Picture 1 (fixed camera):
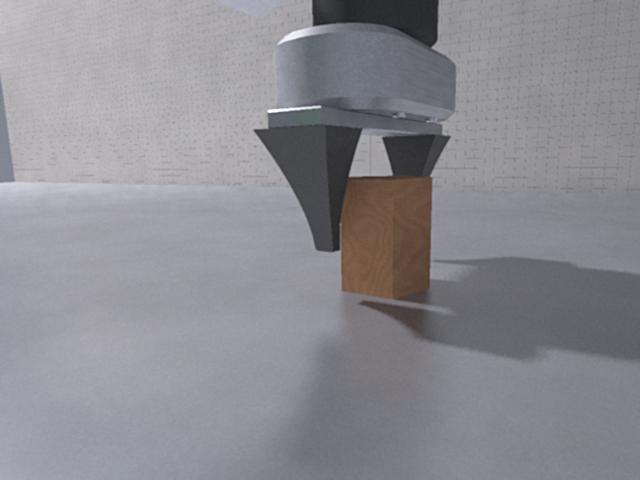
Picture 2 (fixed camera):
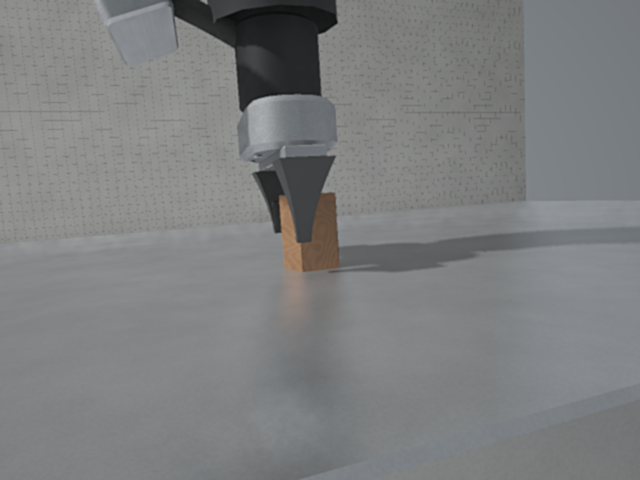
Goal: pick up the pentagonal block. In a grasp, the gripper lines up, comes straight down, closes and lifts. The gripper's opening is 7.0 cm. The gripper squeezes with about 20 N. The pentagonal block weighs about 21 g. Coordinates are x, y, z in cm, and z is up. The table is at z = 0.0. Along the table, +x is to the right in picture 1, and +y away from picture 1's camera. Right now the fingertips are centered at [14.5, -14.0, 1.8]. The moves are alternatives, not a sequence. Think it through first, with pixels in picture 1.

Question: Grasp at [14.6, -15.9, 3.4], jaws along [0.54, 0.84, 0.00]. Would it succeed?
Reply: Open fingertips: [336, 213] and [415, 196]
Their height above the table: 3.4 cm
Way in: clear.
The fingers overlap it by 1.0 cm from their tips.
Width at the pads: 3.2 cm
Once gripped, the pads press on it head-on.
Weight: about 21 g
Center of mass: [383, 232], 0.2 cm horizontally from the middle of where it's gripped
The pads can hold that.
Answer: Yes.

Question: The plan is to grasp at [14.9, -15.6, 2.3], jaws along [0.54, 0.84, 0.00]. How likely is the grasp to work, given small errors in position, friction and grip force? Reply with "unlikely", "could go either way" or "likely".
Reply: Open fingertips: [343, 244] and [419, 219]
Their height above the table: 2.3 cm
Way in: clear.
The fingers overlap it by 2.1 cm from their tips.
Width at the pads: 3.2 cm
Once gripped, the pads press on it head-on.
Weight: about 21 g
Center of mass: [383, 232], 0.2 cm horizontally from the middle of where it's gripped
The pads can hold that.
Answer: likely

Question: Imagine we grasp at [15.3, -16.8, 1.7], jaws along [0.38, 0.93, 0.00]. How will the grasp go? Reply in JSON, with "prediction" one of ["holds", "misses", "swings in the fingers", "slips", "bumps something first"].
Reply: Open fingertips: [379, 271] and [419, 234]
Their height above the table: 1.7 cm
Way in: clear.
The fingers overlap it by 2.7 cm from their tips.
Width at the pads: 3.2 cm
Once gripped, the pads press on it head-on.
Weight: about 21 g
Center of mass: [383, 232], 1.0 cm horizontally from the middle of where it's gripped
The pads can hold that.
Answer: {"prediction": "holds"}

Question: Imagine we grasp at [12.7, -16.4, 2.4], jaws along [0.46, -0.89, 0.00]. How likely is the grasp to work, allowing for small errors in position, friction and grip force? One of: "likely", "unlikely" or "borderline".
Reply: Open fingertips: [295, 221] and [386, 246]
Their height above the table: 2.4 cm
Way in: clear.
The fingers overlap it by 2.0 cm from their tips.
They meet a corner or a slope.
That's too steep for friction to hold.
Answer: unlikely
